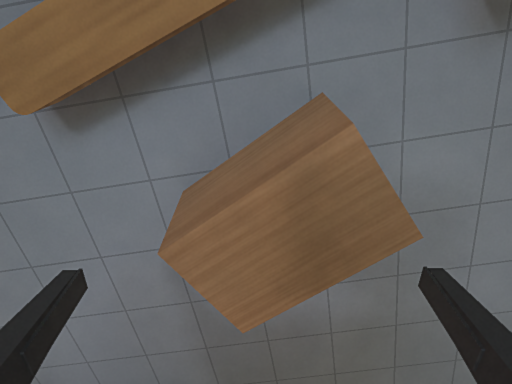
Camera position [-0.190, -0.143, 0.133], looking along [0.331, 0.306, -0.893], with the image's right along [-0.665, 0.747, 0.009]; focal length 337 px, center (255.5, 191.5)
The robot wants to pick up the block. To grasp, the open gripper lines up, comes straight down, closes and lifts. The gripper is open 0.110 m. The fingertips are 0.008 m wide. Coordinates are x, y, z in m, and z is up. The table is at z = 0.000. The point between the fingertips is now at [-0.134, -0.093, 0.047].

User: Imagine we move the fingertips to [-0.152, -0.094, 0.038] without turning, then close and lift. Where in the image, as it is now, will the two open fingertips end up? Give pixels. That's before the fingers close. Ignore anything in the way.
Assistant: [121, 225] and [451, 224]

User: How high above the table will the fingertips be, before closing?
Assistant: 0.038 m

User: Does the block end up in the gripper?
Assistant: Yes
